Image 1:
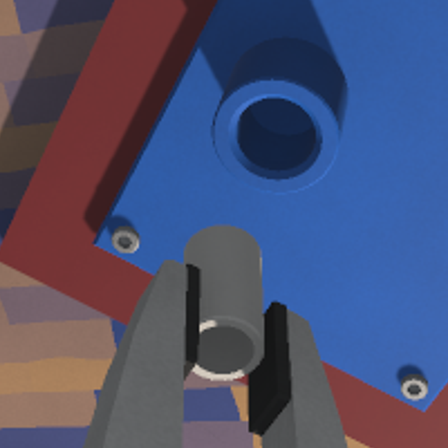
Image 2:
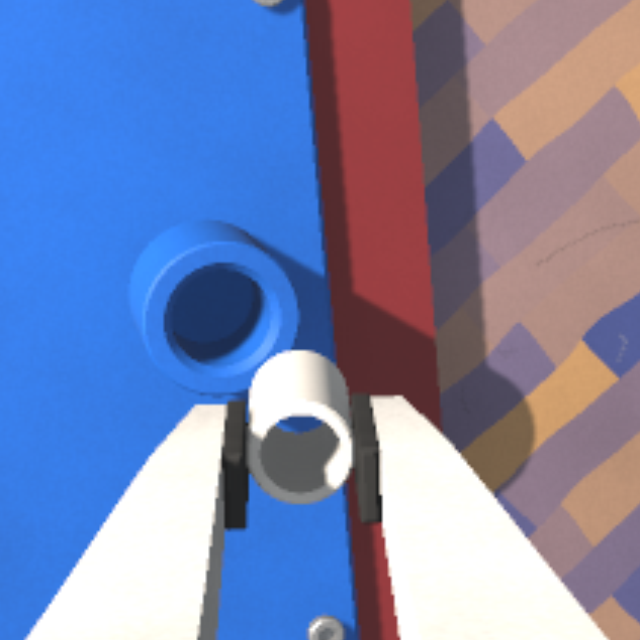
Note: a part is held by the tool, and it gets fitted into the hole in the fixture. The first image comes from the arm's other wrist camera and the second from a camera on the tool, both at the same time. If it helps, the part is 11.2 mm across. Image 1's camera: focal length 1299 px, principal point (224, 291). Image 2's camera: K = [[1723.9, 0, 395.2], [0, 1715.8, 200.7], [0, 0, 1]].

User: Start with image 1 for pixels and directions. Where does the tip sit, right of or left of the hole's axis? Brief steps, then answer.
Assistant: Tip at (222, 256), hole at (274, 137)
Gap along the axis ≈ 40.8 mm
Pushed straight in, it lands at (262, 131)
Its miss has a component of 13.5 px left
Scale that way ≈ 5.92 px/mm
Offset = 13.5 / 5.92 = 2.3 mm
Answer: left

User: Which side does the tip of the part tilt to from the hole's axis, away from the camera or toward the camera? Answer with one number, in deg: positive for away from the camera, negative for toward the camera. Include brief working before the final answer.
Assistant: Tip at (222, 256)
20 mm back along its center line: (222, 348)
If it were straight, that would be at (196, 336)
The difference has a component of 5.7 px away from the camera
At about 6.16 px/mm, that's 5.7 / 6.16 = 0.9 mm
Its tail end leans asin(0.9 / 20) = 3° that way, so its tip points toward the camera
Answer: -3

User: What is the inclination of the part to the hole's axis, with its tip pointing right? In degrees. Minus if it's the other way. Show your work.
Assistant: Tip at (222, 256)
20 mm back along its center line: (222, 348)
If it were straight, that would be at (196, 336)
The difference has a component of 27.9 px right
At about 7.67 px/mm, that's 27.9 / 7.67 = 3.6 mm
Its tail end leans asin(3.6 / 20) = 10° that way, so its tip points left
Answer: -10

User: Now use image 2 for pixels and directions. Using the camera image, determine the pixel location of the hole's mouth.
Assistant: (222, 320)

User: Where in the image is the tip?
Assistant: (298, 397)

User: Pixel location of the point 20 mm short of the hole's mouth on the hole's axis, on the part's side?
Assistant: (247, 356)

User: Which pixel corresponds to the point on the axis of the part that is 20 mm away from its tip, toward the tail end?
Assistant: (301, 452)

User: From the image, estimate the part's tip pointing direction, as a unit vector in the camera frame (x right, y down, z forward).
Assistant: [-0.07, -0.17, 0.98]

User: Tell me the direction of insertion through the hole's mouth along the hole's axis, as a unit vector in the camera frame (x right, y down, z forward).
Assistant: [-0.25, -0.16, 0.95]

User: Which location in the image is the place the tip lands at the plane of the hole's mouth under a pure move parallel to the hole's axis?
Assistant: (239, 317)

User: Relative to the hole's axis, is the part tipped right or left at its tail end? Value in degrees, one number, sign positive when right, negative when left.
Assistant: -11
